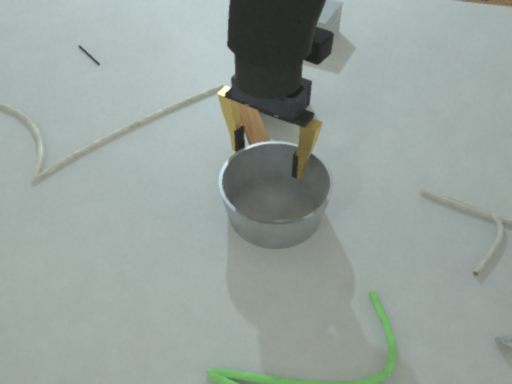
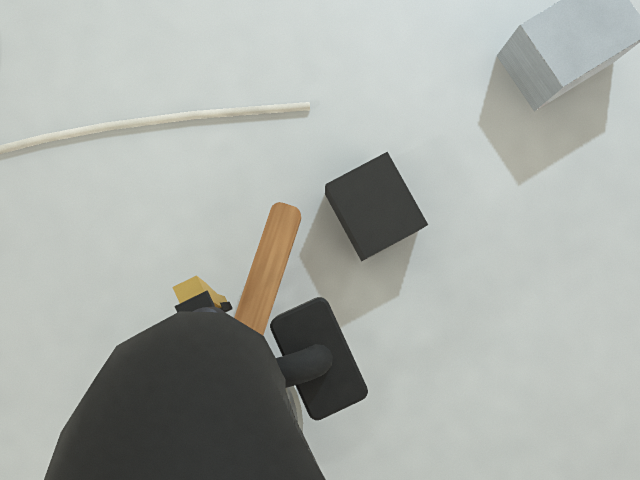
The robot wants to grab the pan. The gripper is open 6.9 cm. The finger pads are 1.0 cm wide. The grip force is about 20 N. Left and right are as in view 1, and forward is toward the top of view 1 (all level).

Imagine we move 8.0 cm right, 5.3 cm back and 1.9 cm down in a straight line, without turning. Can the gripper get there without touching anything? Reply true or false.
false
